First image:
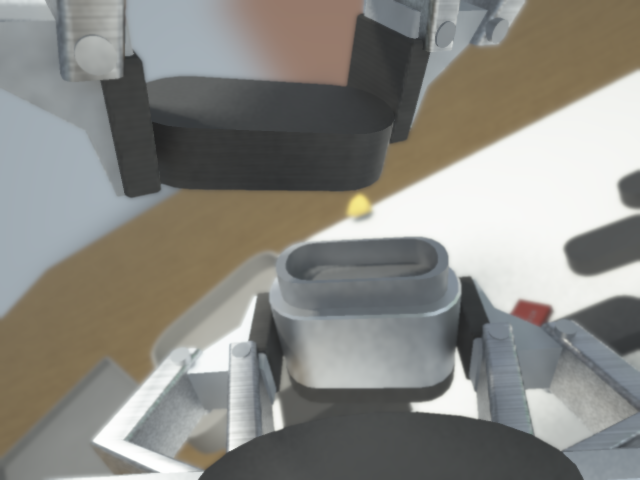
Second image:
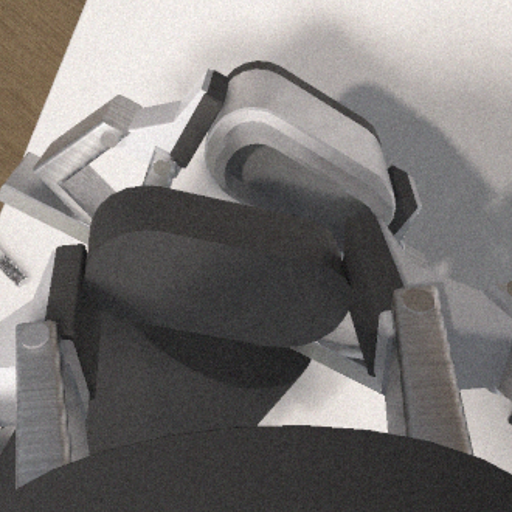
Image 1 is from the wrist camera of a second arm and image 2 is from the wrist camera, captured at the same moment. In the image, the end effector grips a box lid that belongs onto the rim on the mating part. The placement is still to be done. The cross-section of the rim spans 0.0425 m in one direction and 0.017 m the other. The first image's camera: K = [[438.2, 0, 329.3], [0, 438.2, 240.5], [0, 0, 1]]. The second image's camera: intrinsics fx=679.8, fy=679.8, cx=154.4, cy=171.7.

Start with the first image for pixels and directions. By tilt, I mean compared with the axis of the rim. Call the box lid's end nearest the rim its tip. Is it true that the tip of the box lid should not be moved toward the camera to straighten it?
No
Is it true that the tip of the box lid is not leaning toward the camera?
Yes
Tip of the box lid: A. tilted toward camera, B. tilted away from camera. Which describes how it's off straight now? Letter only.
B
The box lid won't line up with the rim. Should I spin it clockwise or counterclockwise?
Spin it 13° clockwise.
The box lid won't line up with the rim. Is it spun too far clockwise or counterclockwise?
It's spun 13° too far counterclockwise.
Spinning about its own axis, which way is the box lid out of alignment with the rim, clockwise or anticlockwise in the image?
It's out anticlockwise.
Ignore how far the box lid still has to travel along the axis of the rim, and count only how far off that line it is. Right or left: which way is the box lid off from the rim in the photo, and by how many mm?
Left, 17.5 mm
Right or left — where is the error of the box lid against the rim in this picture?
Left
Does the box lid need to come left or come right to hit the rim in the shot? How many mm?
Right, 17.5 mm
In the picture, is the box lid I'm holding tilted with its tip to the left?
Yes
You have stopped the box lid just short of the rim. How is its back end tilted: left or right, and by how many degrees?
Right, 13°
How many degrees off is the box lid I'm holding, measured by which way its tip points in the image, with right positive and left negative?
-13°
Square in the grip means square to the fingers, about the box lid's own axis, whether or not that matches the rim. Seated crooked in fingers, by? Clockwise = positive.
+23°
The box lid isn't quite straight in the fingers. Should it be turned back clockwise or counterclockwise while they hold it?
It should be turned back counterclockwise, 23 degrees.
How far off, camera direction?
1.0 mm too close to the camera.
